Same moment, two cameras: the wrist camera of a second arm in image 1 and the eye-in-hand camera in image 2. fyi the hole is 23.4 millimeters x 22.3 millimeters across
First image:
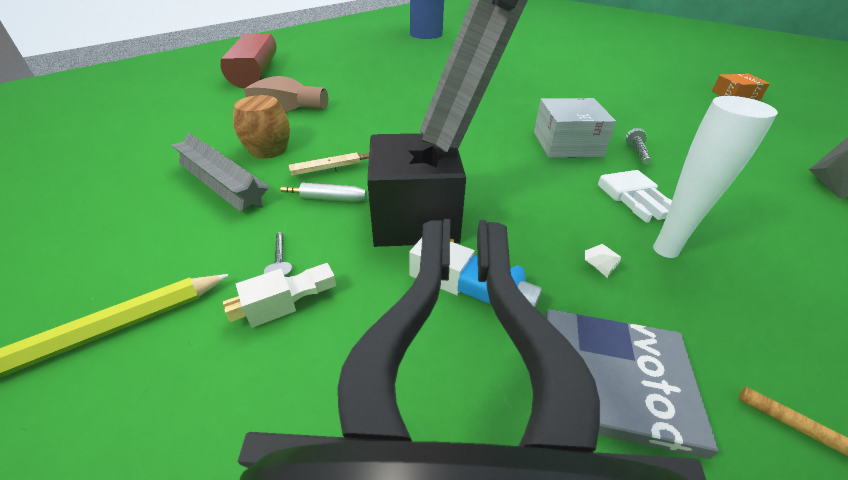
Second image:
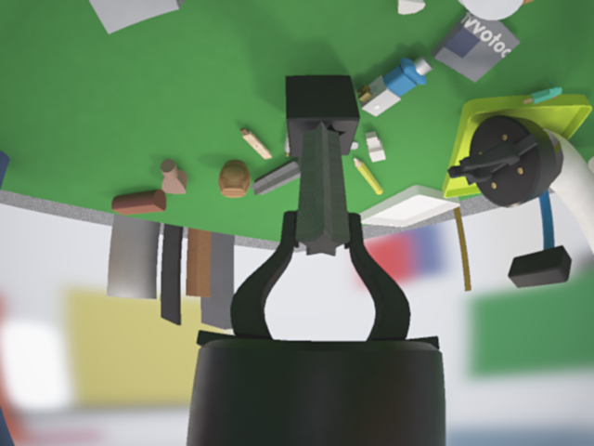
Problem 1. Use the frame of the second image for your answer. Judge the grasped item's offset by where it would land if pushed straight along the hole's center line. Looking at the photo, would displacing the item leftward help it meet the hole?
No
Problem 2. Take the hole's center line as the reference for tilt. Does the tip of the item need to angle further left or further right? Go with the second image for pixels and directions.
Further left
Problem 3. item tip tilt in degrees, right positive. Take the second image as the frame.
2
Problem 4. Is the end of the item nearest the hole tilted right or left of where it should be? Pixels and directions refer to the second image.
right
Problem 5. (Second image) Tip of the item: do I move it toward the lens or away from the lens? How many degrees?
Toward the lens, 22°
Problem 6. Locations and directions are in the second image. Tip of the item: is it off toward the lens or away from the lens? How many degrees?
Away from the lens, 22°
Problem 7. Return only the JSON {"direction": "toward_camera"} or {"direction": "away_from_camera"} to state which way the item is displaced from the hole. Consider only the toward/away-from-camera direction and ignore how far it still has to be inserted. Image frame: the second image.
{"direction": "toward_camera"}
